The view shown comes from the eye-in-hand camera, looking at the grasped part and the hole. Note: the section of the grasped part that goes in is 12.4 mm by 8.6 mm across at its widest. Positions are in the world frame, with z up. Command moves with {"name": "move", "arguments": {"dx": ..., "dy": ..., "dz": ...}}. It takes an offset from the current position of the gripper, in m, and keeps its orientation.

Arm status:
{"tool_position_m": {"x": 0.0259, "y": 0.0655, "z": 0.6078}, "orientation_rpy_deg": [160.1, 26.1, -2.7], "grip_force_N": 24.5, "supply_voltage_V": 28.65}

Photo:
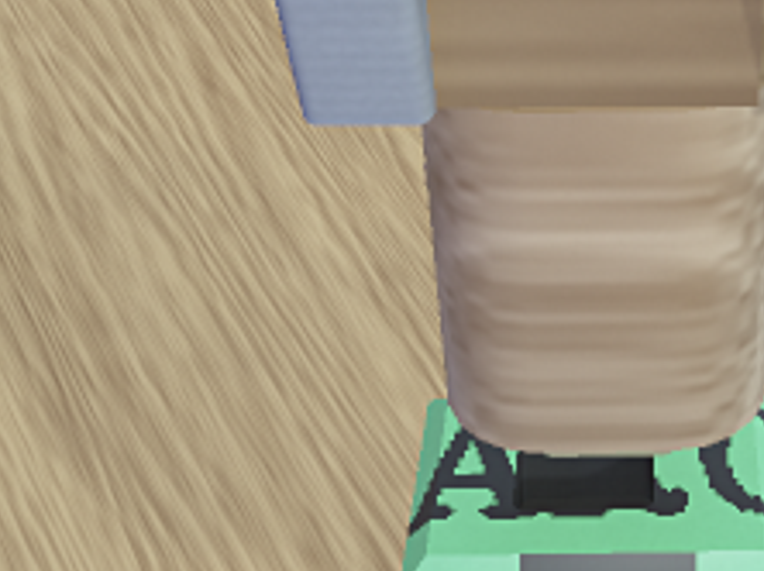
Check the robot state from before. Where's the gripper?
{"x": 0.0259, "y": 0.0655, "z": 0.6078}

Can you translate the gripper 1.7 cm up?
{"name": "move", "arguments": {"dx": 0.0000, "dy": 0.0000, "dz": 0.0170}}
